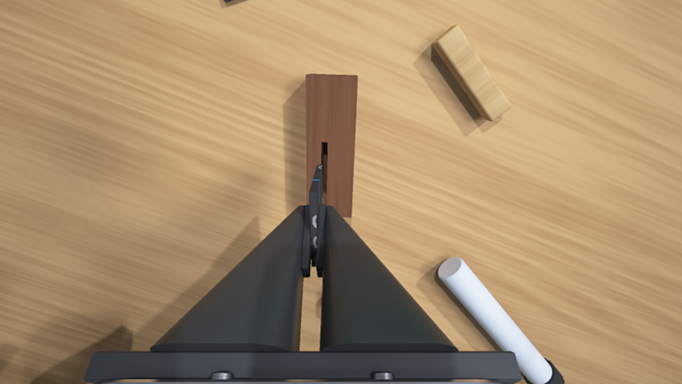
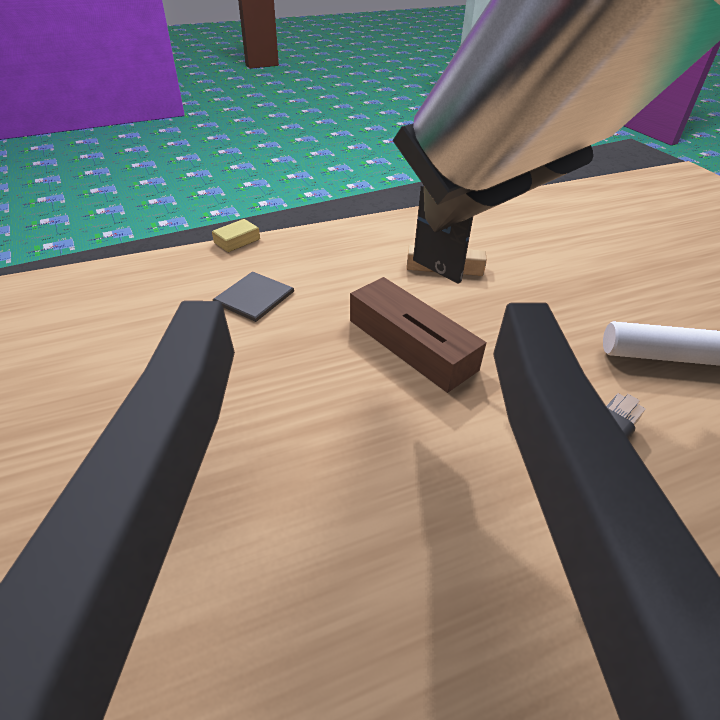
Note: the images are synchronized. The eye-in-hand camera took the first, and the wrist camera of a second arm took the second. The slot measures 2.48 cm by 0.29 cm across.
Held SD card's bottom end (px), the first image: (320, 195)
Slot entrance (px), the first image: (324, 168)
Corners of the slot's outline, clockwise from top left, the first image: (321, 142), (327, 142), (326, 193), (320, 193)
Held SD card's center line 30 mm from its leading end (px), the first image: (314, 228)
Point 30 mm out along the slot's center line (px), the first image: (318, 191)
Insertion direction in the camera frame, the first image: [0.03, -0.35, 0.93]
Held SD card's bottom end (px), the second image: (436, 271)
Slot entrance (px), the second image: (423, 327)
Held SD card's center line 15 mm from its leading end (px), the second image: (441, 237)
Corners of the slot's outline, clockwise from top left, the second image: (401, 315), (406, 313), (447, 340), (442, 343)
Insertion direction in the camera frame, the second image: [-0.02, 0.73, 0.68]
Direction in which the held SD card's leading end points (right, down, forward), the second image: [-0.03, 0.76, 0.65]
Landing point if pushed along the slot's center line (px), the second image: (428, 328)
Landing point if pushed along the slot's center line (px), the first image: (325, 172)
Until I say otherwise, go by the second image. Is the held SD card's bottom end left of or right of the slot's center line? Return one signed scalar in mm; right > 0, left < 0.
1.9
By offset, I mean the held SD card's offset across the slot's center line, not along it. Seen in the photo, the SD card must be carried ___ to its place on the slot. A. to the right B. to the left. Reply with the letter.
B
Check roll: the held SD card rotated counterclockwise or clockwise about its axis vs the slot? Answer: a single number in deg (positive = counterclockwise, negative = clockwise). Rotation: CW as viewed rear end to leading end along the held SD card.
1.8
